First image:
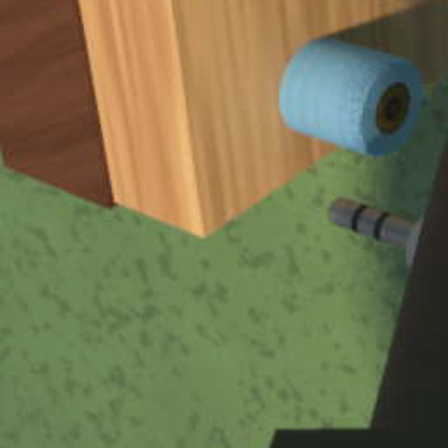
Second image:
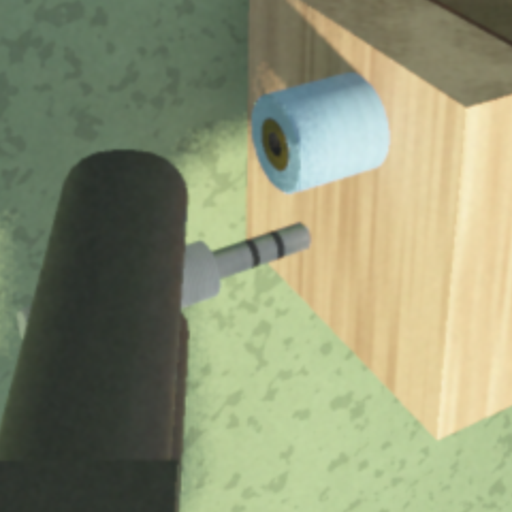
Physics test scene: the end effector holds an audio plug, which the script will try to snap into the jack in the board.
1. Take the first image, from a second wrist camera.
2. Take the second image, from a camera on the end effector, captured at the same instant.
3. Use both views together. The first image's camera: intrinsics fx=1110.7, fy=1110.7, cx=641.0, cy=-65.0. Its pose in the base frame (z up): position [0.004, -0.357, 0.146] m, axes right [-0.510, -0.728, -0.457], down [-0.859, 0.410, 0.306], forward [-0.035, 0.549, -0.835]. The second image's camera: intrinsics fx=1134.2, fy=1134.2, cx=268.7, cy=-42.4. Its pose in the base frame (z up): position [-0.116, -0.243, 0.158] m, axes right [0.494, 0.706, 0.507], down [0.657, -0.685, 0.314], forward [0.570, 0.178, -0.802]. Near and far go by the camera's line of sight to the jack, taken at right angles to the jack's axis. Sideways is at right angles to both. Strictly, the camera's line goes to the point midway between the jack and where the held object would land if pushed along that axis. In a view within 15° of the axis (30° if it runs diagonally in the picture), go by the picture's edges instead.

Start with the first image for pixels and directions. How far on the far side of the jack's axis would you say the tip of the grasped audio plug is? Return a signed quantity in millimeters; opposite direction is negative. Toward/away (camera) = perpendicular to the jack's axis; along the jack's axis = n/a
-16.7
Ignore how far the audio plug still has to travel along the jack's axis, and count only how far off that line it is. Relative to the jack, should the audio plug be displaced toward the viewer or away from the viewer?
Away from the viewer
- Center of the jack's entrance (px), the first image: (392, 108)
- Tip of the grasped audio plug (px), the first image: (334, 209)
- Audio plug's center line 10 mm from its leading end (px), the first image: (397, 231)
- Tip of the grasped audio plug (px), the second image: (306, 234)
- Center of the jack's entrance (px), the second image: (274, 144)
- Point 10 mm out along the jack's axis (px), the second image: (213, 161)
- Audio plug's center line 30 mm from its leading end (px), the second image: (80, 311)
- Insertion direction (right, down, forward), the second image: [0.86, -0.17, 0.48]
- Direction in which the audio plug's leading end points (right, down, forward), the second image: [0.86, -0.17, 0.48]
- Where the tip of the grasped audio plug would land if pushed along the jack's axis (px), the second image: (363, 215)
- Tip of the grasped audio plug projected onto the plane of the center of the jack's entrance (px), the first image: (282, 190)
